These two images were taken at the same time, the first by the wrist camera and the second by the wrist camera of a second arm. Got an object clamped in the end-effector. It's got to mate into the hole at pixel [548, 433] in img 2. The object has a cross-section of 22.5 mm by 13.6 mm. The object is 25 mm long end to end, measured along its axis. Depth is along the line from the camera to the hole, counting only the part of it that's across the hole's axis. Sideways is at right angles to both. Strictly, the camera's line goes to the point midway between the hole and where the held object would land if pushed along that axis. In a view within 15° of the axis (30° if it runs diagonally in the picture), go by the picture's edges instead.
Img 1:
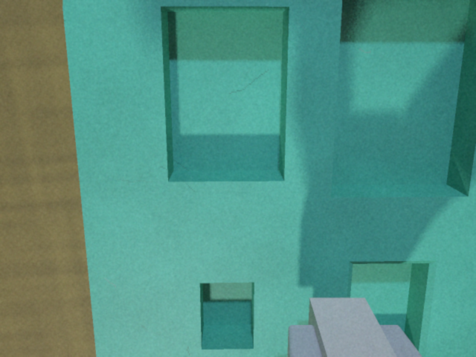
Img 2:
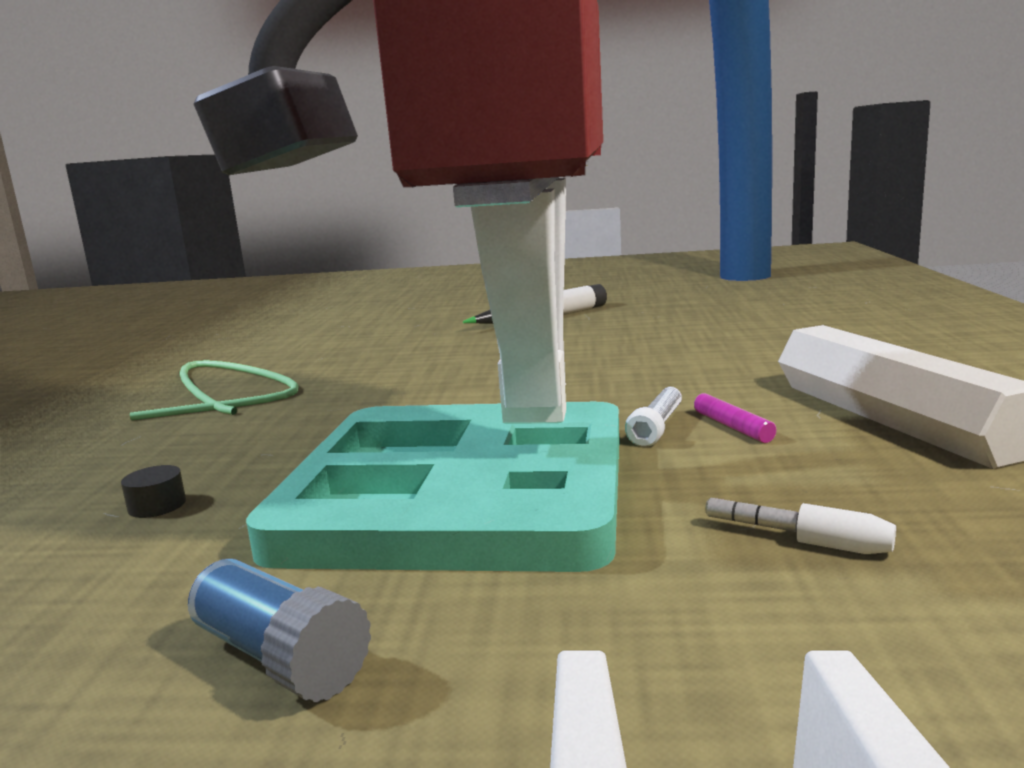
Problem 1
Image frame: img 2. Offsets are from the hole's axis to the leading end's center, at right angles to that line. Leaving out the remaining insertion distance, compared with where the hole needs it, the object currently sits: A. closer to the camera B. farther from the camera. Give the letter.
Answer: A
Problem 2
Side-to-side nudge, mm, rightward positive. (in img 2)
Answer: 5 mm
